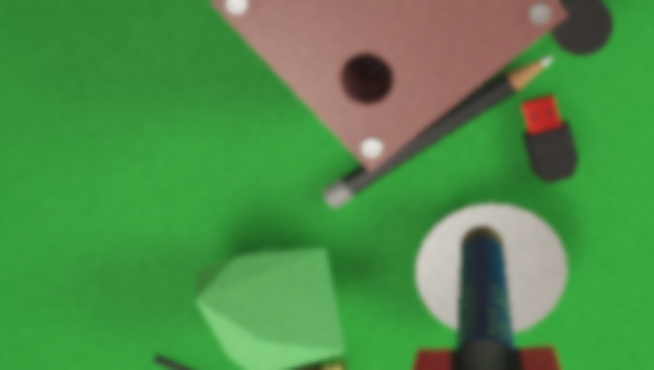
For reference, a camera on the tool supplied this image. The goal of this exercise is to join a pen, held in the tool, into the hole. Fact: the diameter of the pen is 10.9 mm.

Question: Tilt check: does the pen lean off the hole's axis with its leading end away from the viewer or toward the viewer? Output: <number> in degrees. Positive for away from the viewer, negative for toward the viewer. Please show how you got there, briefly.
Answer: If it were straight, the pen would be seen about 27° from end-on
It's seen about 18° from end-on
Its back end leans 27 - 18 = 9° toward the viewer, so its leading end points away from the viewer
So: 9

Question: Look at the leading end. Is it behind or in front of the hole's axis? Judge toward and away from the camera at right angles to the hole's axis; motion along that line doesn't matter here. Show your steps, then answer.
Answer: Leading end at [482, 244], hole at [366, 79]
Gap along the axis ≈ 30.3 mm
Pushed straight in, it lands at [479, 196]
Its miss has a component of 105.5 px away from the viewer
Scale that way ≈ 3.42 px/mm
Offset = 105.5 / 3.42 = 30.8 mm
So: Behind

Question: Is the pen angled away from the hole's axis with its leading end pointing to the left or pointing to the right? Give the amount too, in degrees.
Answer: 2° right

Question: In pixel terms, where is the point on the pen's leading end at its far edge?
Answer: [479, 261]

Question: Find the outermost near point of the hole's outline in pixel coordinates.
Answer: [368, 54]

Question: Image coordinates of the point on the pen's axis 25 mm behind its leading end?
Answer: [483, 279]

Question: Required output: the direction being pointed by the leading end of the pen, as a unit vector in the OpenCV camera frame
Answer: [0.00, -0.33, 0.95]

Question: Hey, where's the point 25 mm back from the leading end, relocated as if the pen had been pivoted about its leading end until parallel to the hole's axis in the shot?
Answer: [484, 294]

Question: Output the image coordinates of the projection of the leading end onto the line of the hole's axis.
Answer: [353, 114]
